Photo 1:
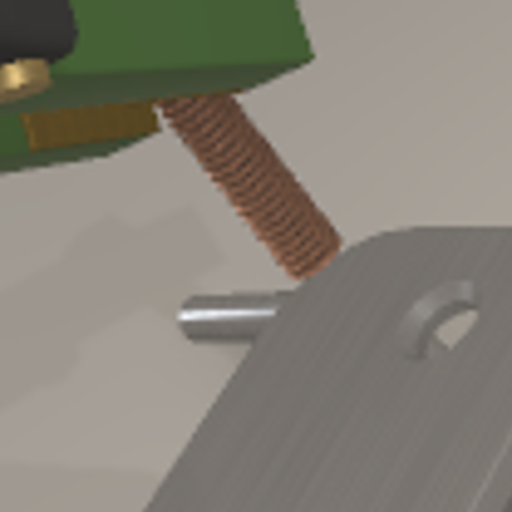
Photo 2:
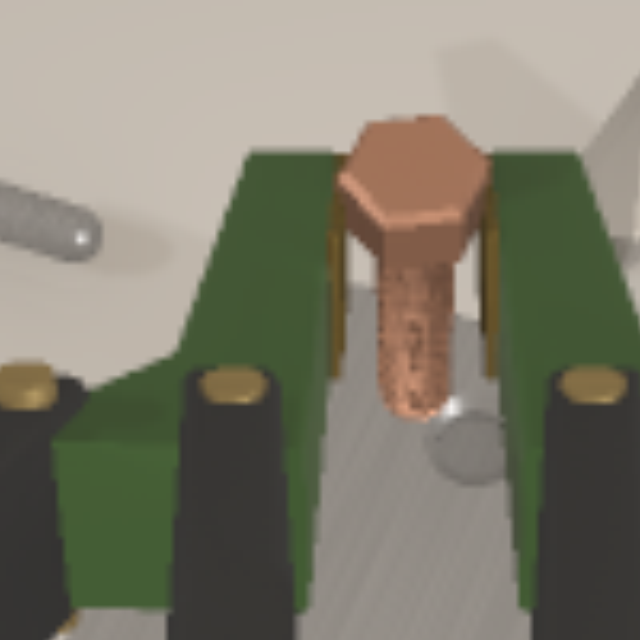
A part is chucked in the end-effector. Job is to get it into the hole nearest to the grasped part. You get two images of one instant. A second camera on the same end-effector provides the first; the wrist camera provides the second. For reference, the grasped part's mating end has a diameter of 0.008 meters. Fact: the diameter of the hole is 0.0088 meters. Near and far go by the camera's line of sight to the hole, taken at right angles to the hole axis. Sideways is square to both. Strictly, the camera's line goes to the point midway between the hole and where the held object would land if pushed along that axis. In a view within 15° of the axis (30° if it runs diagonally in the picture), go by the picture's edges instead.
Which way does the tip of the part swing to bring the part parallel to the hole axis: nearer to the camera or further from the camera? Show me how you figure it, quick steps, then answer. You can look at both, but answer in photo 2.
If it were straight, the part would be seen about 24° from end-on
It's seen about 30° from end-on
Its tail end leans 30 - 24 = 6° further from the camera, so its tip points nearer to the camera
Final answer: further
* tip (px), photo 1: (316, 258)
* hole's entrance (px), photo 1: (437, 320)
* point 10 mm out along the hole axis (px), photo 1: (387, 266)
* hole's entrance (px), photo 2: (475, 438)
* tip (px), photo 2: (414, 391)
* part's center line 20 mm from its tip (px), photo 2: (414, 295)
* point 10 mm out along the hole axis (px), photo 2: (477, 406)
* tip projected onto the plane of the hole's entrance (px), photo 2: (415, 440)
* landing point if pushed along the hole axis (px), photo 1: (390, 336)
